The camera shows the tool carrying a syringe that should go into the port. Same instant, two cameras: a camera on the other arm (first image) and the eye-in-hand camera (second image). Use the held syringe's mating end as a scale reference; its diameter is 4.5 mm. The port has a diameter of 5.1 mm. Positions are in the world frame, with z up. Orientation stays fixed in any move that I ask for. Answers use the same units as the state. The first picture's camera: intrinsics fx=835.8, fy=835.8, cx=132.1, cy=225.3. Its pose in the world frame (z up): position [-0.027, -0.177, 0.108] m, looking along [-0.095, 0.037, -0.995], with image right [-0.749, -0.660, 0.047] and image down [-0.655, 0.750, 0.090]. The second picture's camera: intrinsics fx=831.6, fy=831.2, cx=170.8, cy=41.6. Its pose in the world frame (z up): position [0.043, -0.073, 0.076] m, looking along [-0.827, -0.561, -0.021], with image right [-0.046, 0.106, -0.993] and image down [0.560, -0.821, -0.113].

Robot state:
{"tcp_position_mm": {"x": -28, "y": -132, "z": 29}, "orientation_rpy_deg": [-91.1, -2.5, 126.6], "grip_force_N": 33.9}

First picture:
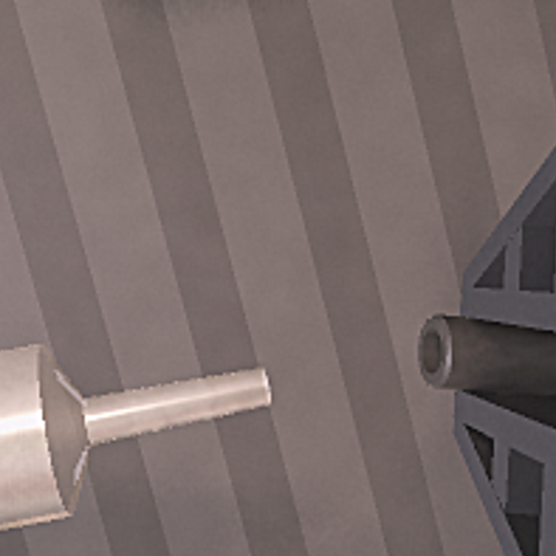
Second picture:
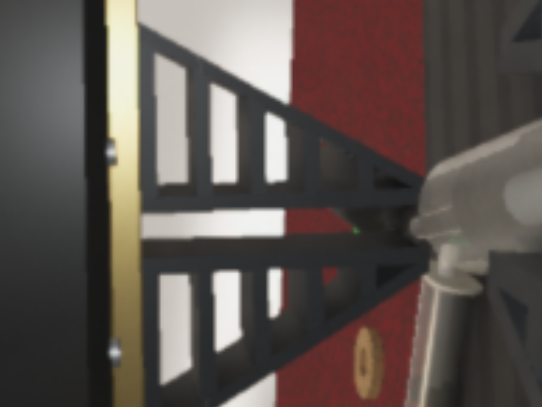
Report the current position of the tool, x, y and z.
{"x": -28, "y": -132, "z": 29}
